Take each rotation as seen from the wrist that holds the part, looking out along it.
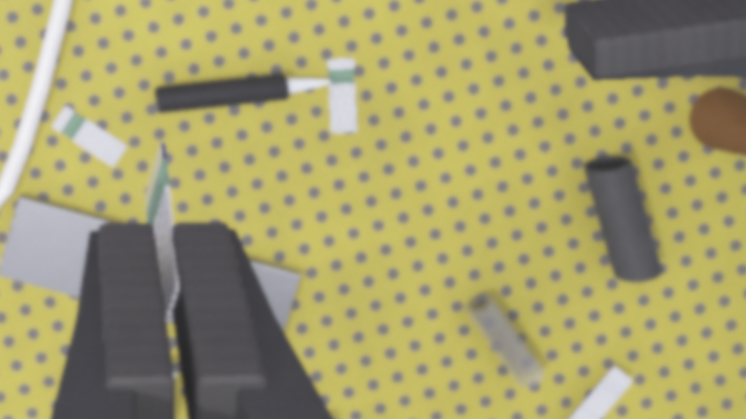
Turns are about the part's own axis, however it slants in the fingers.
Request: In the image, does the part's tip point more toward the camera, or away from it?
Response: away

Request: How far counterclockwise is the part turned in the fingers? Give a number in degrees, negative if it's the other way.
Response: -13
